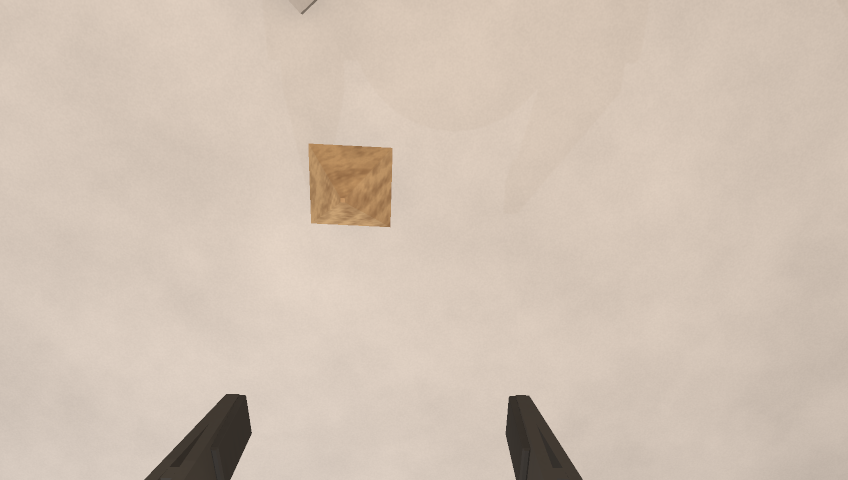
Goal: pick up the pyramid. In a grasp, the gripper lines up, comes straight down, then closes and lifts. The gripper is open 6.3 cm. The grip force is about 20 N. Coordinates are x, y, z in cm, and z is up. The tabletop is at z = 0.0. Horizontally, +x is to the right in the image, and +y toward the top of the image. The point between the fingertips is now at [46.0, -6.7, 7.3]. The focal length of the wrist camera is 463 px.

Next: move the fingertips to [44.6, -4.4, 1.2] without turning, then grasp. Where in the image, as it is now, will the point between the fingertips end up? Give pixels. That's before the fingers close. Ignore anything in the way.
[350, 238]

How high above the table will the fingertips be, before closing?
1.2 cm

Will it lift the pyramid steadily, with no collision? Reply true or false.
false
